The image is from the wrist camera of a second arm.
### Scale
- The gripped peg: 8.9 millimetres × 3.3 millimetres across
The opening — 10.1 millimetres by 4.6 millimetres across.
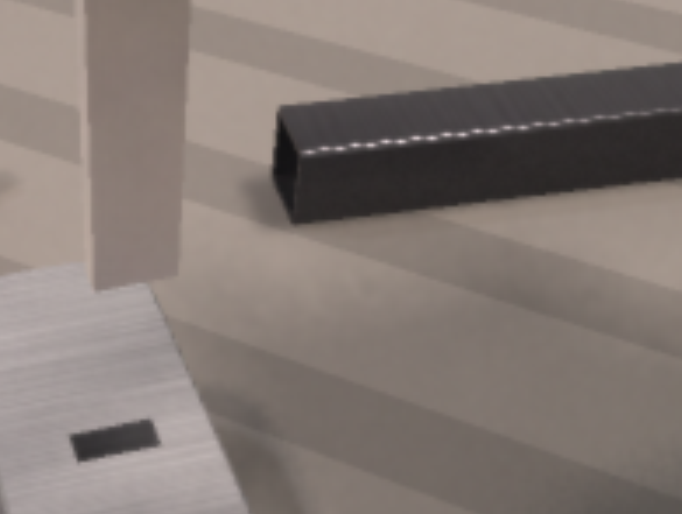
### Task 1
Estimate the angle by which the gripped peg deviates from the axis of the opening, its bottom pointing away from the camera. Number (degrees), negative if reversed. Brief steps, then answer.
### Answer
If it were straight, the gripped peg would be seen about 50° from end-on
It's seen about 46° from end-on
Its rear end leans 50 - 46 = 4° toward the camera, so its bottom points away from the camera
Final answer: 4
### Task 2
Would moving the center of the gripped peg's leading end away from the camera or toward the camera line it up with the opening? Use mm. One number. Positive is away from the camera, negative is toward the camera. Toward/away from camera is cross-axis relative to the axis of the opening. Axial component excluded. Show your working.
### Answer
Bottom at x=131, y=277, opening at x=115, y=440
Gap along the axis ≈ 24.8 mm
Pushed straight in, it lands at x=131, y=442
Its miss has a component of 2.1 px toward the camera
Scale that way ≈ 6.25 px/mm
Offset = 2.1 / 6.25 = 0.3 mm
Final answer: 0.3
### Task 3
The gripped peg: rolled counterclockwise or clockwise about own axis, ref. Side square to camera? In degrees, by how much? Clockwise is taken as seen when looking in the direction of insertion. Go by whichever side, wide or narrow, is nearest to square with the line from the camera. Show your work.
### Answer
Across its bottom, its midline runs from x=95, y=284 to x=167, y=270
Square to the camera, that would run from x=94, y=277 to x=169, y=277
So it's rolled about 15° counterclockwise
Final answer: 15 degrees counterclockwise
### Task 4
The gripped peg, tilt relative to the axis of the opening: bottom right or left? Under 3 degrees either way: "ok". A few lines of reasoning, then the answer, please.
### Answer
Bottom at x=131, y=277
20 mm back along its center line: x=132, y=115
If it were straight, that would be at x=132, y=104
The difference has a component of 0.2 px right
At about 11.15 px/mm, that's 0.2 / 11.15 = 0.0 mm
Its rear end leans asin(0.0 / 20) = 0° that way
Final answer: ok
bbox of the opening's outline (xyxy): [68, 418, 162, 462]
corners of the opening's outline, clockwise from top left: x=68, y=435, x=151, y=418, x=162, y=445, x=77, y=462
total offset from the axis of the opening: 2.0 mm
